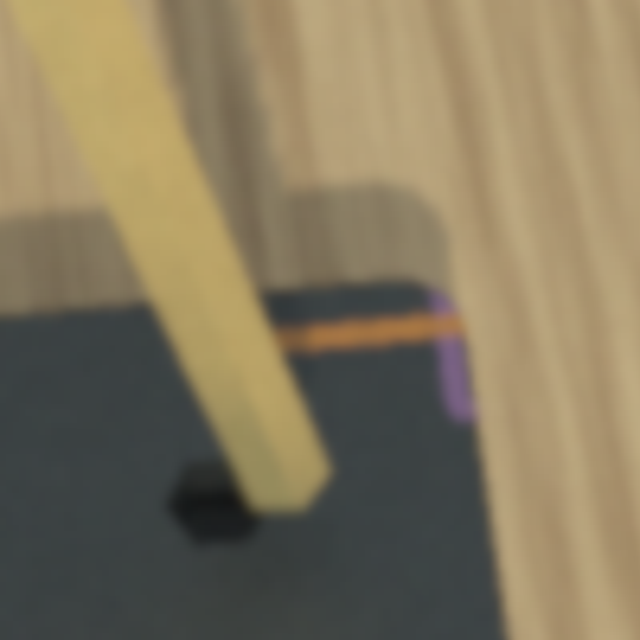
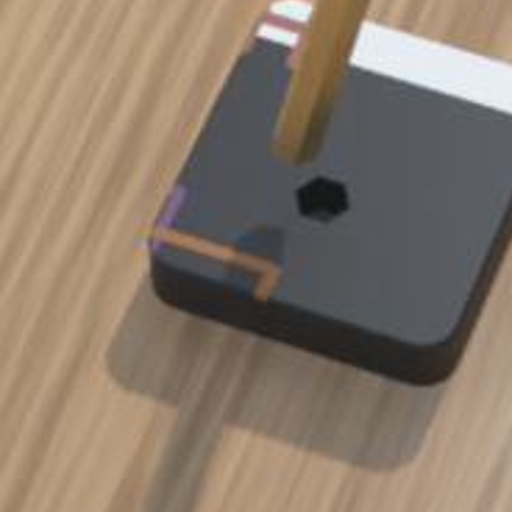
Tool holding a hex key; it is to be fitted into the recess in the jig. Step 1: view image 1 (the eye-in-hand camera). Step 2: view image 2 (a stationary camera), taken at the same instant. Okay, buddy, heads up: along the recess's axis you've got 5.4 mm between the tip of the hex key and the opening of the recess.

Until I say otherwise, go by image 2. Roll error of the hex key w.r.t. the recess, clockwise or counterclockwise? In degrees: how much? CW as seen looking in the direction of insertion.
13.4° clockwise

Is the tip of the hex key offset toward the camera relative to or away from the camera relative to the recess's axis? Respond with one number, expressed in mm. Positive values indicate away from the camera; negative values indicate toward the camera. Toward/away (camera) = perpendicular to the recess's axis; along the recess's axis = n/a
3

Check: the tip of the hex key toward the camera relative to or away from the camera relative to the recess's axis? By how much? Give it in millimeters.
3 mm away

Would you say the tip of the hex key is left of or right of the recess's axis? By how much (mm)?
3 mm left

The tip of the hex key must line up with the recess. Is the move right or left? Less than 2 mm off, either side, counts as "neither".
Right

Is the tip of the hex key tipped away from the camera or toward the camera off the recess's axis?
Away

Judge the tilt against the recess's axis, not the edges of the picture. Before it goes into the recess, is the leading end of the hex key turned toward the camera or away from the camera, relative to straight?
away

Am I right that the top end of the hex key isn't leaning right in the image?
No

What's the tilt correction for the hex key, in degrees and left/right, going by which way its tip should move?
10.5° right

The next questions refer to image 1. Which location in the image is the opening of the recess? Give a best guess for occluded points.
[218, 501]

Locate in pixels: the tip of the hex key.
[284, 473]

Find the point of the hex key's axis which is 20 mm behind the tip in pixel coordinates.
[200, 290]

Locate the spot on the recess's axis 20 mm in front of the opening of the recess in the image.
[213, 316]

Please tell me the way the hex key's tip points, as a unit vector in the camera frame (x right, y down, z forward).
[0.22, 0.36, 0.91]

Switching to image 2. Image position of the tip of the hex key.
[295, 146]

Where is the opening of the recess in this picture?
[322, 199]

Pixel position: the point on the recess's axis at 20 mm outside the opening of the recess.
[320, 75]

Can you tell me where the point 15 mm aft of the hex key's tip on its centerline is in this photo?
[322, 62]

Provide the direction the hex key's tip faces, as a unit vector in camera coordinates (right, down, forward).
[-0.19, 0.54, 0.82]

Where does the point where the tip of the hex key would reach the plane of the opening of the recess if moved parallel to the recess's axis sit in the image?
[296, 178]

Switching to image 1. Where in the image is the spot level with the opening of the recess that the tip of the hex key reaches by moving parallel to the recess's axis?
[283, 519]
